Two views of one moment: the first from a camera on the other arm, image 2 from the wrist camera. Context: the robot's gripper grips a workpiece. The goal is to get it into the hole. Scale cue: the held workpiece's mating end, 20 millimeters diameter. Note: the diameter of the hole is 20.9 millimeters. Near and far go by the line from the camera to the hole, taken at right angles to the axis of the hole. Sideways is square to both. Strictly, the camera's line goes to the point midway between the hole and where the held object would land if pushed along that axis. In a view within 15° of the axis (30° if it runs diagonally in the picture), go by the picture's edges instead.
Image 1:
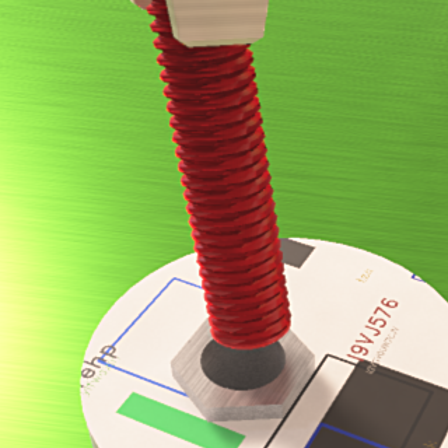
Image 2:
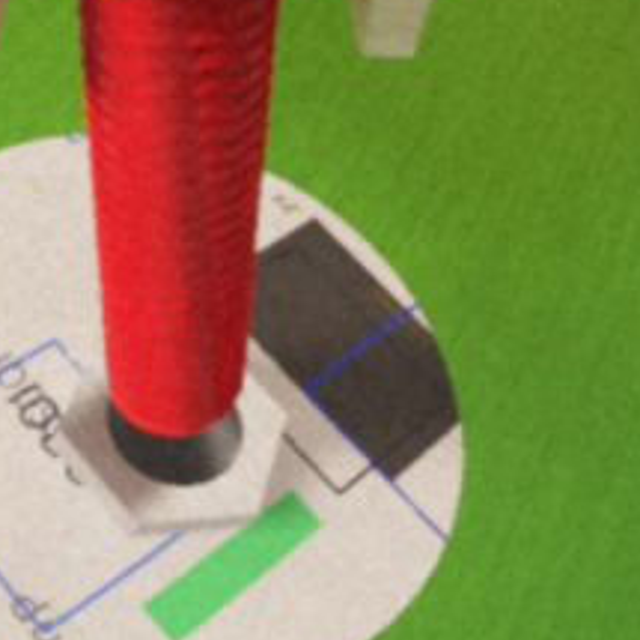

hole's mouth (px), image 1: (243, 358)
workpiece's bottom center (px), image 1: (252, 329)
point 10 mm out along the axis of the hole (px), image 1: (241, 329)
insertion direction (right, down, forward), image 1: [-0.04, 0.68, 0.73]
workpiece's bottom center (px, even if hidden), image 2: (175, 376)
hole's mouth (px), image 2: (175, 422)
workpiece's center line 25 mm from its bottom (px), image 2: (175, 277)
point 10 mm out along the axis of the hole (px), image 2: (194, 388)
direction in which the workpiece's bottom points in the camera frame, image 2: [-0.06, 0.68, 0.73]
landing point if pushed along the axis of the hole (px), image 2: (162, 401)
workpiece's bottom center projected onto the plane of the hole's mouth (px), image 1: (253, 349)
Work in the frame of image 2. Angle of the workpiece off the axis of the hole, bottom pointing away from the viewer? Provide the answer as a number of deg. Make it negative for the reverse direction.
7
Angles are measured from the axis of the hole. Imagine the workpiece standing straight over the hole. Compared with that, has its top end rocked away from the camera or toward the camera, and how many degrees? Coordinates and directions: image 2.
Toward the camera, 7 degrees.
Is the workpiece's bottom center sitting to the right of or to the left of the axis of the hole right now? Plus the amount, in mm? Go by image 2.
left, 3.1 mm
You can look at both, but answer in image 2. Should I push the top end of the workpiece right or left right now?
Right
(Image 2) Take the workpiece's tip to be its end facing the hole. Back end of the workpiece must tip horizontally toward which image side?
Right
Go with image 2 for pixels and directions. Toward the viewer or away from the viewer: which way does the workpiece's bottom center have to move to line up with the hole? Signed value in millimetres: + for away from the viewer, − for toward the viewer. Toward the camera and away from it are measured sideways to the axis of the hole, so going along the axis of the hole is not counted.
-2.2
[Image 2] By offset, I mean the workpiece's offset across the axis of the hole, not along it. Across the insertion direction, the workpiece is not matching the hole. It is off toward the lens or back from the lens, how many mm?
Back from the lens, 2.2 mm.
